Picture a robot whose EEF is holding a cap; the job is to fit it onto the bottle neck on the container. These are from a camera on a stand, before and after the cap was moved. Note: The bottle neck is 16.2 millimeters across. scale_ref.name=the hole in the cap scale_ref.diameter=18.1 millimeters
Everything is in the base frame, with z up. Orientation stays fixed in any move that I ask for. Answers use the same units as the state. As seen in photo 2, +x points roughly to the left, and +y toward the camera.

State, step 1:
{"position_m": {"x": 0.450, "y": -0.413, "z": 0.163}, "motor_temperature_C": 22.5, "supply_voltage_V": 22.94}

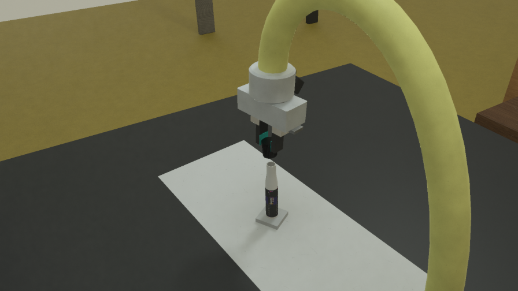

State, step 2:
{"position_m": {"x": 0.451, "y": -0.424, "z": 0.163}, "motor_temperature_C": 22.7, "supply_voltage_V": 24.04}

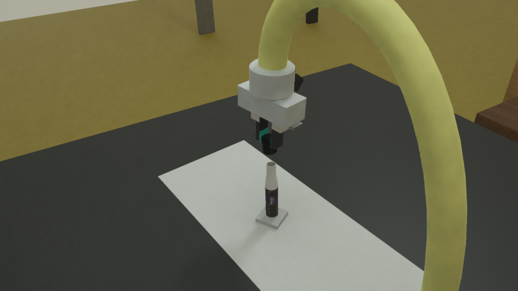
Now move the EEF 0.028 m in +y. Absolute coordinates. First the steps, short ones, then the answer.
Now at {"x": 0.451, "y": -0.424, "z": 0.163}
Move by {"x": 0.000, "y": 0.028, "z": 0.000}
x: 0.451 + 0.000 = 0.451
y: -0.424 + 0.028 = -0.396
z: 0.163 + 0.000 = 0.163
So: {"x": 0.451, "y": -0.396, "z": 0.163}
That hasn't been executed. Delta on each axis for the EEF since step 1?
{"x": 0.001, "y": -0.011, "z": 0.000}
